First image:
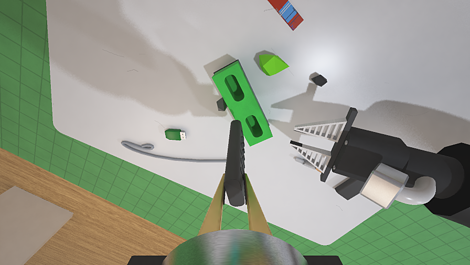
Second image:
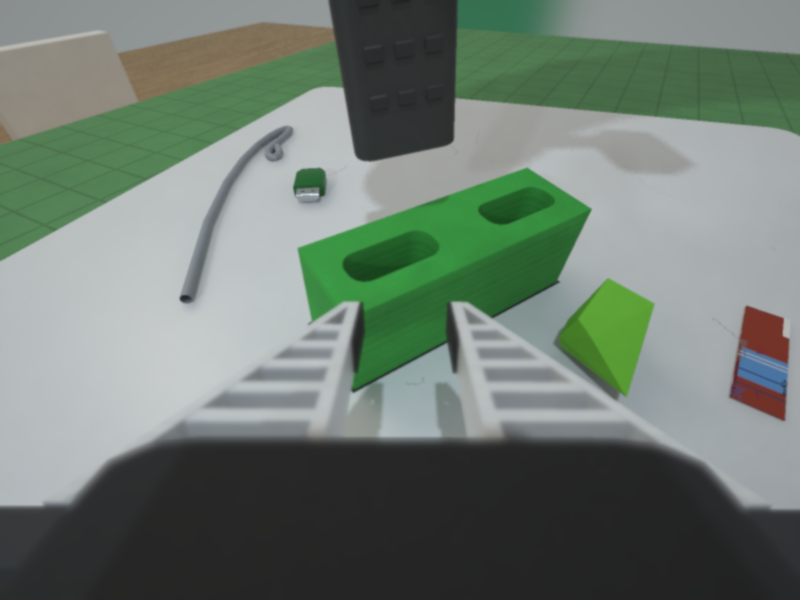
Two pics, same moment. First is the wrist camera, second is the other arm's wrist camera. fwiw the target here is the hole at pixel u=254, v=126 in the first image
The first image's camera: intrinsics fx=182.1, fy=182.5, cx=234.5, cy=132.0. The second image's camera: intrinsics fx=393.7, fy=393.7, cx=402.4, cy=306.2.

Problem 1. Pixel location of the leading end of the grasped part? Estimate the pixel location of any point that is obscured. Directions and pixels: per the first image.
(237, 131)

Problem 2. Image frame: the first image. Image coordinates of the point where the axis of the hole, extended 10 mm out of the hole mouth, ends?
(254, 129)

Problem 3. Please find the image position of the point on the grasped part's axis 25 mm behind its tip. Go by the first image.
(237, 143)

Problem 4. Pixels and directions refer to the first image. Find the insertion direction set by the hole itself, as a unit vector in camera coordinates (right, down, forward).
[0.02, -0.44, 0.90]

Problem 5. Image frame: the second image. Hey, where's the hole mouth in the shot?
(392, 254)

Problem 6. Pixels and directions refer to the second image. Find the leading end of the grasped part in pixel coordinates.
(404, 145)

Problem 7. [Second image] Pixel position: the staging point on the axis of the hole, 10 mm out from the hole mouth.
(393, 230)

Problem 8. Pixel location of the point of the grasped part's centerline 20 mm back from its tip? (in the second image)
(399, 78)

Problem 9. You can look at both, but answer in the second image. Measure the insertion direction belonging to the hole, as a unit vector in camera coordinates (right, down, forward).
[-0.05, 0.66, 0.75]

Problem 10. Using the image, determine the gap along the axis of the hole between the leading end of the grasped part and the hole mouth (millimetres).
26.8

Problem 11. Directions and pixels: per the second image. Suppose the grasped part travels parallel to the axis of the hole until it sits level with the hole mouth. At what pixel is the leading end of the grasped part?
(400, 213)

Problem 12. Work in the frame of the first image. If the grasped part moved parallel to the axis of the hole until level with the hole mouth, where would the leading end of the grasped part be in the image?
(237, 123)

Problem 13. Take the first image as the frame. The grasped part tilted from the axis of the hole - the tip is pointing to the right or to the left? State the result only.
Right

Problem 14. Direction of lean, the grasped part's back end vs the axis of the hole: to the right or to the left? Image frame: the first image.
Left

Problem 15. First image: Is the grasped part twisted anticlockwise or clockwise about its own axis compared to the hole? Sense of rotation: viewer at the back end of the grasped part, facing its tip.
Clockwise

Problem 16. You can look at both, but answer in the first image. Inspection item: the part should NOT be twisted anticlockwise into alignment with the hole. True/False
False

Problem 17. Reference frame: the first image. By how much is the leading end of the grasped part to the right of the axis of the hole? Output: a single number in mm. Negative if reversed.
-22.4

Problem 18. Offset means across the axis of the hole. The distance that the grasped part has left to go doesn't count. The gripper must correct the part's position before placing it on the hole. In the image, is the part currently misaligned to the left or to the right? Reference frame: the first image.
To the left

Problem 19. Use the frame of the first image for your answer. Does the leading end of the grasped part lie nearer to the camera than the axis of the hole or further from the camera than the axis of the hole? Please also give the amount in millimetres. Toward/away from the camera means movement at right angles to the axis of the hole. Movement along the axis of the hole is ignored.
7.8 mm nearer

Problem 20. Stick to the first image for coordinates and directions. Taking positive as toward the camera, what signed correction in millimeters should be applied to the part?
-7.8 mm

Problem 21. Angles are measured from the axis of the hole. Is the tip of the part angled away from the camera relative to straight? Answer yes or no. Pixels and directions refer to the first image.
no

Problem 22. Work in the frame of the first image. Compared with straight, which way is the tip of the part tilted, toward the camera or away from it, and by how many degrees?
Toward the camera, 7°

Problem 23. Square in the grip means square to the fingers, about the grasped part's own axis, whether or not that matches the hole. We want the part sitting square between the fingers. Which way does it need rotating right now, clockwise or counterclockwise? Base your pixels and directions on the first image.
It needs rotating clockwise, by 10°.
